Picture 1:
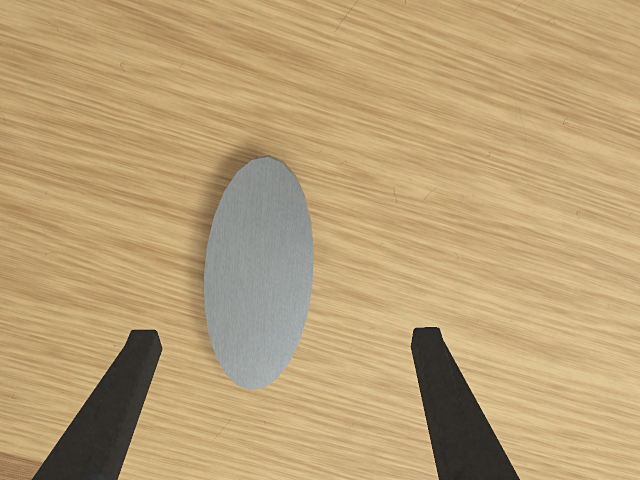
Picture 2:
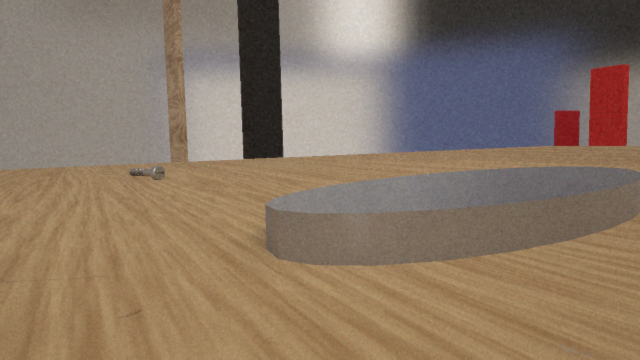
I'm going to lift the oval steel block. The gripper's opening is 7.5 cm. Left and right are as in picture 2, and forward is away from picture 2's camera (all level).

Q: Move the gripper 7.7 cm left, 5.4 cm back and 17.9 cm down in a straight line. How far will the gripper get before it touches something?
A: All the way
